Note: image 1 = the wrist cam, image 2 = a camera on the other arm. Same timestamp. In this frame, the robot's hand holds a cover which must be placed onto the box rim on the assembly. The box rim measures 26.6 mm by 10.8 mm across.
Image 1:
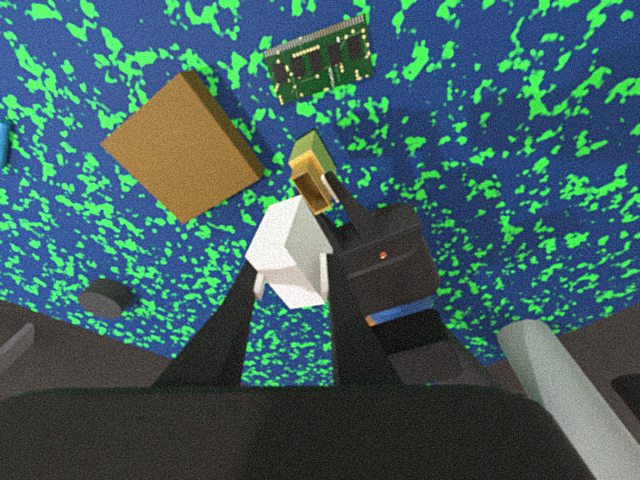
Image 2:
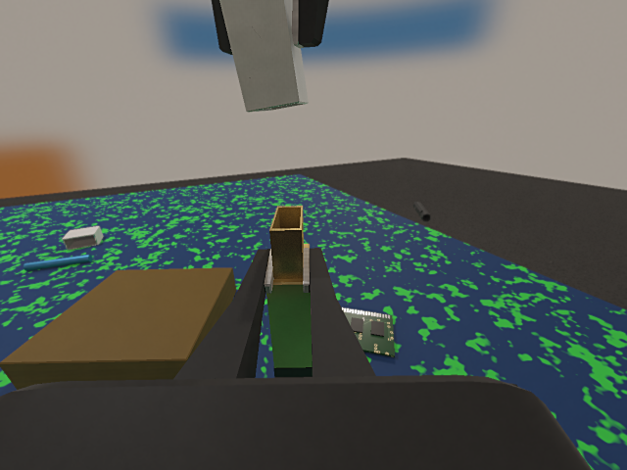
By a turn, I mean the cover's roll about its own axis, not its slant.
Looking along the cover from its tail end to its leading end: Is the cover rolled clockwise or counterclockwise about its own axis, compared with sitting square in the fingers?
counterclockwise
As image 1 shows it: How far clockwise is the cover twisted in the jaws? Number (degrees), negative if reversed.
-25.8
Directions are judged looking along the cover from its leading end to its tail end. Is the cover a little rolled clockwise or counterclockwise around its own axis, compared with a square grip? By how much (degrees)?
clockwise, 25.8 degrees
